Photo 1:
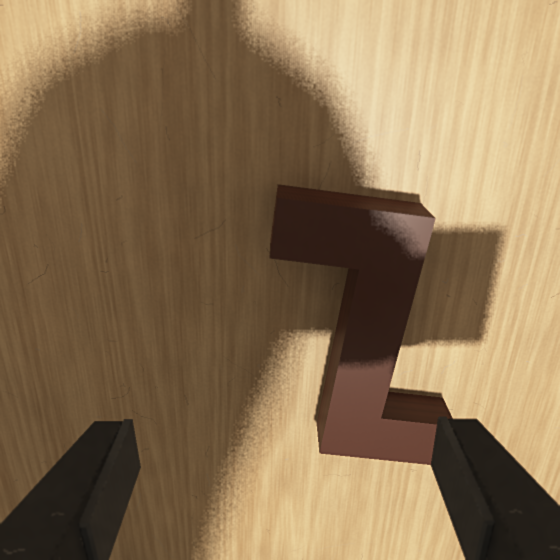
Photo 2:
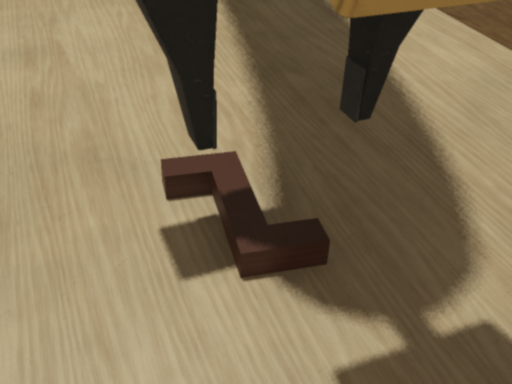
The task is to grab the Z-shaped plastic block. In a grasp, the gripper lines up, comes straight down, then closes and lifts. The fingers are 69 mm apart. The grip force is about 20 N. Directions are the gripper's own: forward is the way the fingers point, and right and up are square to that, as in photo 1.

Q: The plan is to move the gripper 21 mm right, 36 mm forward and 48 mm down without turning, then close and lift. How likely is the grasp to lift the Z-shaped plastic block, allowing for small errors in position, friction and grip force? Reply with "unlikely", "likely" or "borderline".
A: unlikely
